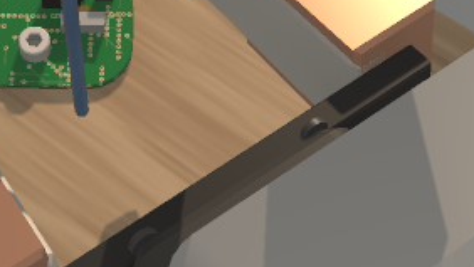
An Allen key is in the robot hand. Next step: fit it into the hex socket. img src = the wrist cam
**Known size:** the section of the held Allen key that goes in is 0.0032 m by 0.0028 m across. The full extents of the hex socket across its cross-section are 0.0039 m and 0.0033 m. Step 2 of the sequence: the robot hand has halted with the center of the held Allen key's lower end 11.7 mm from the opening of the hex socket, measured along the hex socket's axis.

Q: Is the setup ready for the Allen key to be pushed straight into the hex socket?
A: No. Tilt the Allen key's tail end 10° closer to the camera, pivoting on its tip. Shift the Allen key 9.0 mm left and 25.1 mm farther from the camera. Then push it straight in.
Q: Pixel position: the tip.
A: (82, 111)
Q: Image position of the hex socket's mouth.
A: (33, 39)
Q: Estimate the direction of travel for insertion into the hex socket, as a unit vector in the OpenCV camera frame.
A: [0.01, 0.51, 0.86]
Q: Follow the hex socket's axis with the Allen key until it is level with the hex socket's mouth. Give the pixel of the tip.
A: (83, 131)
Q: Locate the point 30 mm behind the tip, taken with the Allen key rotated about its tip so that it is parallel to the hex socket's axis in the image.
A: (77, 53)
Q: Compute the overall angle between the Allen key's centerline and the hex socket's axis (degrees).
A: 10°
